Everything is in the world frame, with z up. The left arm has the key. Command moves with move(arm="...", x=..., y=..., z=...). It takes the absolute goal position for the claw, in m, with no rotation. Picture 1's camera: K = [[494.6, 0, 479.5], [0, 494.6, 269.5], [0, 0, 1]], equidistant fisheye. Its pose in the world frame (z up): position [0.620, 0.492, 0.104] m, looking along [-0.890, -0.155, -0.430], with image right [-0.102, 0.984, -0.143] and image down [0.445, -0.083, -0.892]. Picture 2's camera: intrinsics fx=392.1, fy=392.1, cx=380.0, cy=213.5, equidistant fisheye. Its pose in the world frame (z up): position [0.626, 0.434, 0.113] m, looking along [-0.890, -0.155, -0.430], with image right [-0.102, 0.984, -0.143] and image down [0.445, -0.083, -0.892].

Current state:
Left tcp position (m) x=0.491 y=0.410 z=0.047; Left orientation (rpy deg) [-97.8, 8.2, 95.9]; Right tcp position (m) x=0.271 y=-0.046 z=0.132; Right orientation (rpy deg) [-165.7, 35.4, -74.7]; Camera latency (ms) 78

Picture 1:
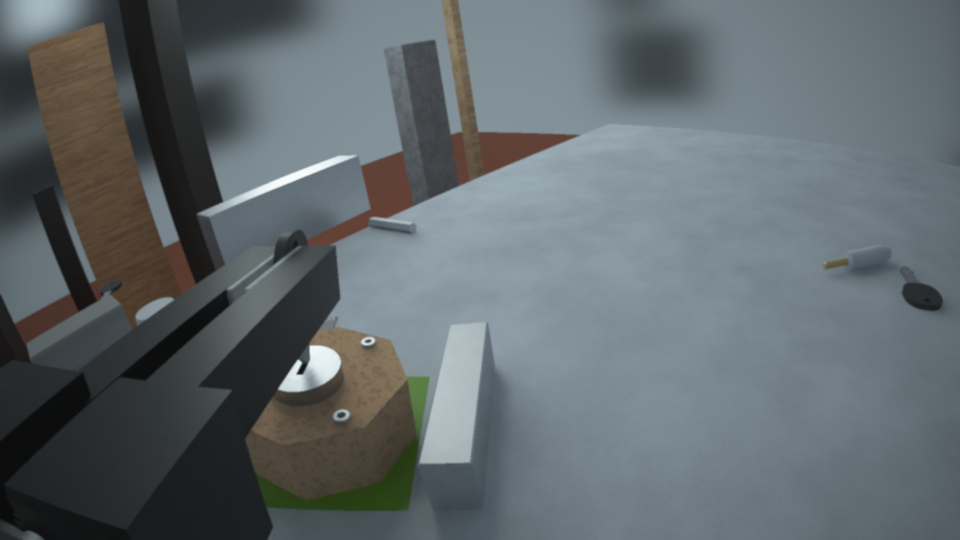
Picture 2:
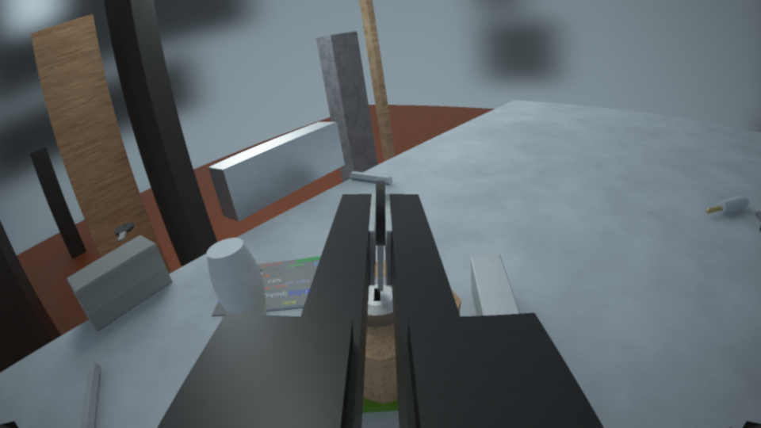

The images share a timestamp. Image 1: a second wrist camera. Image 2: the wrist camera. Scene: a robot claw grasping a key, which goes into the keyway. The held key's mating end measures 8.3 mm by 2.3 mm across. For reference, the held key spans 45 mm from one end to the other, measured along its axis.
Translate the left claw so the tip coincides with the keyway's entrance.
move(arm="left", x=0.492, y=0.408, z=0.045)
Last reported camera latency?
78 ms
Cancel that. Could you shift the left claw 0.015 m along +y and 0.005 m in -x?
move(arm="left", x=0.486, y=0.425, z=0.047)
